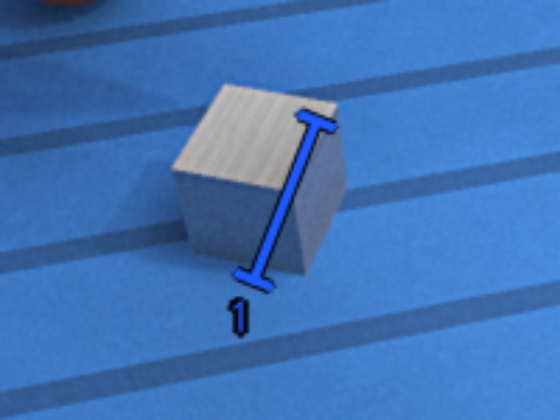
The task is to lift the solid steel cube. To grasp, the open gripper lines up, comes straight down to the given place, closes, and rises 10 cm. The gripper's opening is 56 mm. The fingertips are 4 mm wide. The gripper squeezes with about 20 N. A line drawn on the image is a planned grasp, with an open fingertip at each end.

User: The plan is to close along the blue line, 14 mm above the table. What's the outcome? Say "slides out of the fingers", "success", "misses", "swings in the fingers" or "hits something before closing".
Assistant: success
